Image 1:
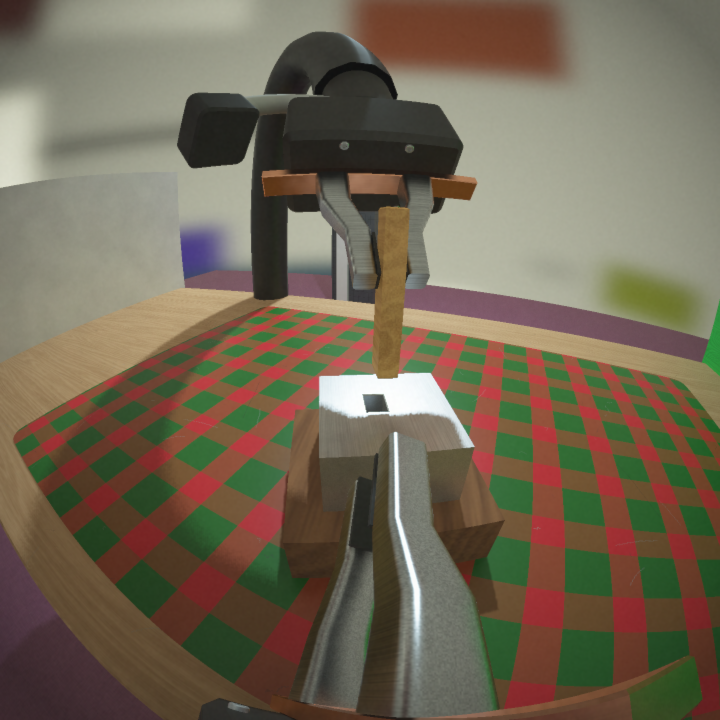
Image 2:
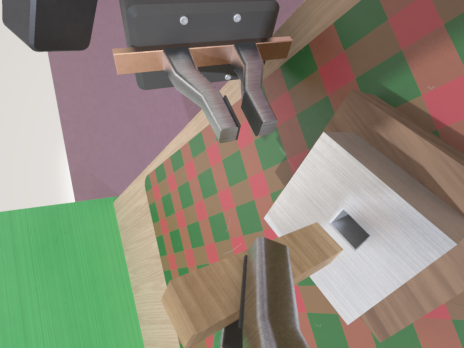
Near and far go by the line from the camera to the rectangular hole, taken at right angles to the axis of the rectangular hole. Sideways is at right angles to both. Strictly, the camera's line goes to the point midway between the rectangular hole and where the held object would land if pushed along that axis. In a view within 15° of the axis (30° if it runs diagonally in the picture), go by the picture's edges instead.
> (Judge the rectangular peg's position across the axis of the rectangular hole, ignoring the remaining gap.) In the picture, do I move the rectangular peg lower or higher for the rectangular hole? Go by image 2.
Move it higher in the picture.

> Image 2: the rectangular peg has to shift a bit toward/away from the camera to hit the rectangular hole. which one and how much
toward, 4 mm

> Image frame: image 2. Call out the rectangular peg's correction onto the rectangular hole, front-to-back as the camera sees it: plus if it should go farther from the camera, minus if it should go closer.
-4 mm
